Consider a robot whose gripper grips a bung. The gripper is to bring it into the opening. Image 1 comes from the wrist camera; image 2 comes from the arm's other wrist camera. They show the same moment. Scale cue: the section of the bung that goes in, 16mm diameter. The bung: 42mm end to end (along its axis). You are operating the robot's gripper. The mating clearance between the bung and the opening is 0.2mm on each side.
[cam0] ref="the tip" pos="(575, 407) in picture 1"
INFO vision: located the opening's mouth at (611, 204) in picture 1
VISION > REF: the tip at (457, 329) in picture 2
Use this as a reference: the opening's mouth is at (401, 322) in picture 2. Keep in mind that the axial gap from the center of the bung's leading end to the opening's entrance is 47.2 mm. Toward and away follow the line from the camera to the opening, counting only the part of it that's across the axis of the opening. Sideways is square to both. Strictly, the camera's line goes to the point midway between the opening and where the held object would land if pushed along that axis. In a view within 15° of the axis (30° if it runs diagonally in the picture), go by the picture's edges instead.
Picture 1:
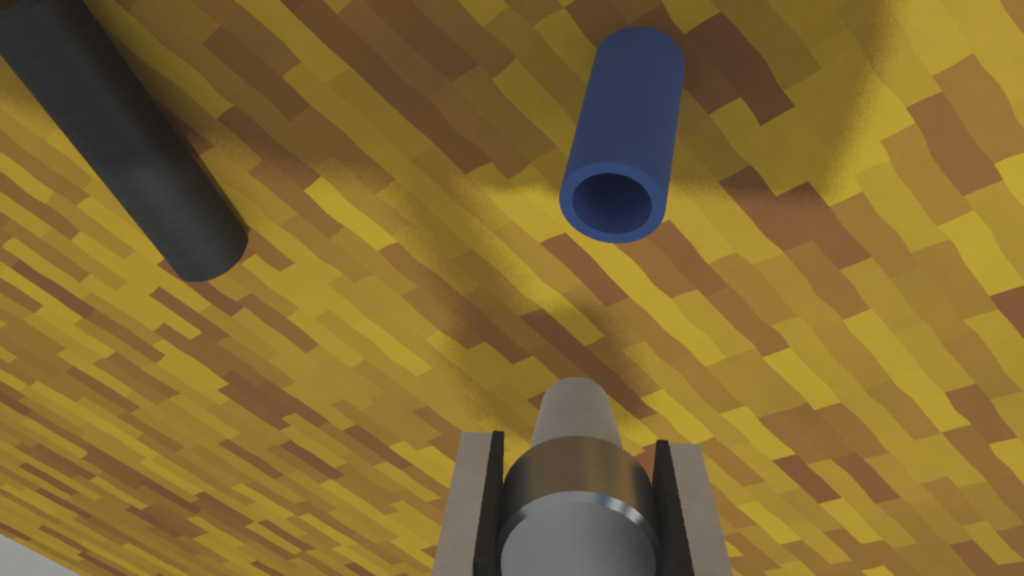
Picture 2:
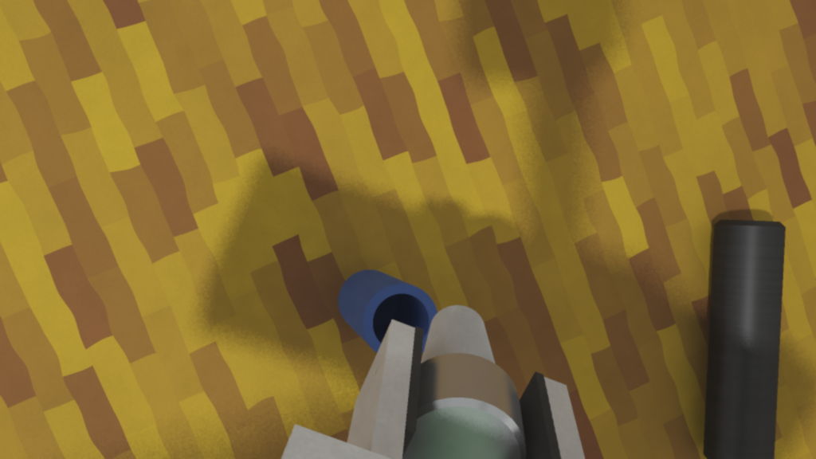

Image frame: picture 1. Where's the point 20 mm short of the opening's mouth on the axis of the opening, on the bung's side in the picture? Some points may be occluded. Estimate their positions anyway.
(598, 273)

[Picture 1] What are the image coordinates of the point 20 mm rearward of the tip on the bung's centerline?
(576, 471)

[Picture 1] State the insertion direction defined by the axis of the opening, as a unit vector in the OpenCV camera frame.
[0.20, -0.72, 0.66]

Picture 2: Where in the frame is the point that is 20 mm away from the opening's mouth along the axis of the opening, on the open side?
(418, 334)

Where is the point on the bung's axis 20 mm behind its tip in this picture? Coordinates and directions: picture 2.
(458, 381)

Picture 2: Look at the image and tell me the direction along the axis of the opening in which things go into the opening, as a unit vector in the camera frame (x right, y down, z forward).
[-0.23, -0.03, 0.97]

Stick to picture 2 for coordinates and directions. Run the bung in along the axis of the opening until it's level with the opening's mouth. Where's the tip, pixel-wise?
(407, 302)

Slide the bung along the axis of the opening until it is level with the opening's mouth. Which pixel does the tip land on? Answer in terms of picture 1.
(610, 225)

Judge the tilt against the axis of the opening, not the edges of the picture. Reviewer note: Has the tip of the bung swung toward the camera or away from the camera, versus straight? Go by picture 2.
The tip has swung 3° away from the camera.

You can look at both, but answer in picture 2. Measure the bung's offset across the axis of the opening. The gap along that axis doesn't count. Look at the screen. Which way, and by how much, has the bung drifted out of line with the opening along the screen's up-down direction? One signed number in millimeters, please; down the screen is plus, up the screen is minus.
-5.7 mm

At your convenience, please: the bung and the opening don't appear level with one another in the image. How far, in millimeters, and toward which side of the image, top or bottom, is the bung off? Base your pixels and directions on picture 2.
Toward the top, 5.7 mm

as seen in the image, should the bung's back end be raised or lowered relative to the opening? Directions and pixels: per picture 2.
it should be raised.
